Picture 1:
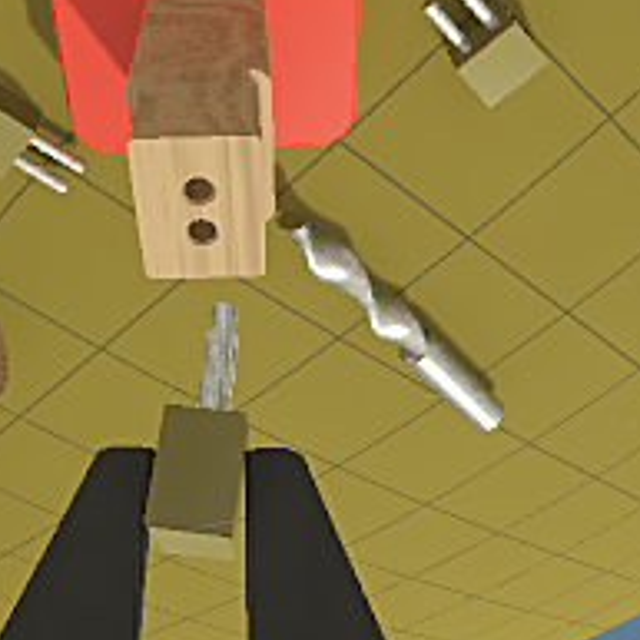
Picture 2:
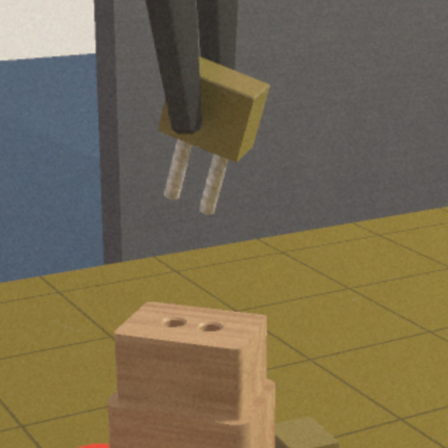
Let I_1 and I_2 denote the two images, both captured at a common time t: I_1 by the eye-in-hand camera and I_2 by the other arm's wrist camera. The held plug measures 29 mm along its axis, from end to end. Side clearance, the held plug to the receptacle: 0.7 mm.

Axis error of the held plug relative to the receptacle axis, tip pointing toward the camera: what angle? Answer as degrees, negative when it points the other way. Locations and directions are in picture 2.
-13

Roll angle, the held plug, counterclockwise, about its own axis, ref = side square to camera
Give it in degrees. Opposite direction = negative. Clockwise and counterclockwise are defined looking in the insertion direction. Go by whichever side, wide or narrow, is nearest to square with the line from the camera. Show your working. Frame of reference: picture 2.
Across its tip, its midline runs from (165, 192) to (213, 213)
Square to the camera, that would run from (162, 196) to (215, 209)
So it's rolled about 17° clockwise
Answer: -17

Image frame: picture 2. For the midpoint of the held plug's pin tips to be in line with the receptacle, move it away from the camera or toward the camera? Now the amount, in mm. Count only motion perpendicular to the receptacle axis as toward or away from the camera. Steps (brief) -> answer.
Picture 2: tip at (189, 202), receptacle at (191, 324)
Picture 1: tip at (225, 322), receptacle at (199, 212)
Let g be the gap along the axis, d the offset away from picture 2's camera, and s the offset to the right in picture 2
s ≈ -0.3 mm
In picture 2 it looks 24.7 mm out along the axis: 0.93 g + 0.38 d = 24.7
In picture 1 it looks 4.0 mm across the axis (right is positive): 0.89 d + 0.45 s = 4.0
Solving: g = 24.7 mm, d = 4.6 mm
Answer: Toward, 4.6 mm

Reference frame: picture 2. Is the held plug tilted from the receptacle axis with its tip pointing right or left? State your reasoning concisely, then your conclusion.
Tip at (189, 202)
20 mm back along its center line: (211, 115)
If it were straight, that would be at (187, 105)
The difference has a component of 23.5 px right
At about 5.11 px/mm, that's 23.5 / 5.11 = 4.6 mm
Its rear end leans asin(4.6 / 20) = 13° that way, so its tip points left
Answer: Left
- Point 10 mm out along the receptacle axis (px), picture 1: (197, 256)
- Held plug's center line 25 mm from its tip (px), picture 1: (197, 515)
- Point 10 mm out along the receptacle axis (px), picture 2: (191, 278)
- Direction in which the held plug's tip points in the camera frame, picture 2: [-0.24, 0.81, 0.53]
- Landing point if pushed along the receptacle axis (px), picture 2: (190, 316)
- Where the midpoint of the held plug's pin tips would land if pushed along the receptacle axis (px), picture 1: (227, 201)
